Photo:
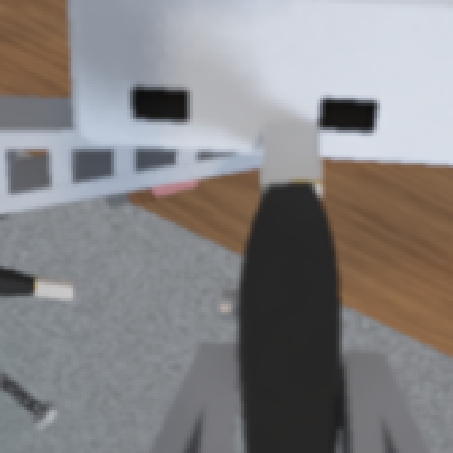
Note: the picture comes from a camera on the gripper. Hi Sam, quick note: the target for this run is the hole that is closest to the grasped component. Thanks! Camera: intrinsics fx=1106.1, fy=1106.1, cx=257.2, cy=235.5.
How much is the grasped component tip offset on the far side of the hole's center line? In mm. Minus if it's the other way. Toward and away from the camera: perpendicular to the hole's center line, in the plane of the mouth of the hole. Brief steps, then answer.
Tip at (291, 138), hole at (348, 115)
Gap along the axis ≈ 0.2 mm
Pushed straight in, it lands at (291, 137)
Its miss has a component of 19.8 px away from the camera
Scale that way ≈ 5.77 px/mm
Offset = 19.8 / 5.77 = 3.4 mm
Answer: 3.4

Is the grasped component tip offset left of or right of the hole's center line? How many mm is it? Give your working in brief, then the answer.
Tip at (291, 138), hole at (348, 115)
Gap along the axis ≈ 0.2 mm
Pushed straight in, it lands at (291, 137)
Its miss has a component of 57.3 px left
Scale that way ≈ 6.51 px/mm
Offset = 57.3 / 6.51 = 8.8 mm
Answer: left, 8.8 mm

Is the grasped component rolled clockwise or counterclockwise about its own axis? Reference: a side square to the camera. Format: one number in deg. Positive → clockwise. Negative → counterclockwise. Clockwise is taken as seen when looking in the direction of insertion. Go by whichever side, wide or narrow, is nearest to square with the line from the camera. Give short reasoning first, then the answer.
Across its tip, its midline runs from (265, 139) to (318, 137)
Square to the camera, that would run from (265, 138) to (318, 138)
So it's rolled about 2° counterclockwise
Answer: -2

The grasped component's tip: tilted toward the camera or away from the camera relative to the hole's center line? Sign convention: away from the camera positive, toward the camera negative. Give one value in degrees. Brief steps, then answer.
If it were straight, the grasped component would be seen about 28° from end-on
It's seen about 29° from end-on
Its back end leans 29 - 28 = 1° away from the camera, so its tip points toward the camera
Answer: -1

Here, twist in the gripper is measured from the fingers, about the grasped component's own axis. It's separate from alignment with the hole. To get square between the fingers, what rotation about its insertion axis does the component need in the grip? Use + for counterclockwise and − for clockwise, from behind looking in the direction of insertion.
-5°

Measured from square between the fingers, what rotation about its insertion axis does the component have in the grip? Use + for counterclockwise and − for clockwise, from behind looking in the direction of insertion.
5°

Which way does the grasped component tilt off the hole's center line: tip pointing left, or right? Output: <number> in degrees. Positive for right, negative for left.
0

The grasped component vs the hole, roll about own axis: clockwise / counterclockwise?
counterclockwise

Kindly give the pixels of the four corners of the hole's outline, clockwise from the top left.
(320, 96), (380, 99), (375, 134), (316, 131)

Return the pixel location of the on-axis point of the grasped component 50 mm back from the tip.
(290, 345)

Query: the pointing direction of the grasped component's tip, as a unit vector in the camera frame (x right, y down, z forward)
[0.03, -0.56, 0.83]

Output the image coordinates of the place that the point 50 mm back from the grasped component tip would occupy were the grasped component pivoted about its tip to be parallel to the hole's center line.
(290, 341)
